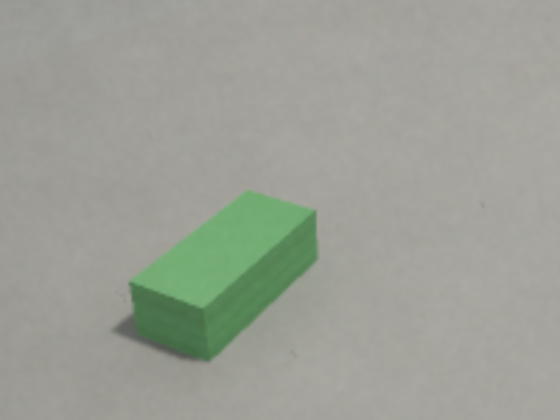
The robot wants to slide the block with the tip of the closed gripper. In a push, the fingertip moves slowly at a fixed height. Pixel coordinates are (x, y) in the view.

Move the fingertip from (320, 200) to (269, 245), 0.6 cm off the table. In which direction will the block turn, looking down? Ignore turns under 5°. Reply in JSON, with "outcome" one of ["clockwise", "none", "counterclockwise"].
{"outcome": "none"}
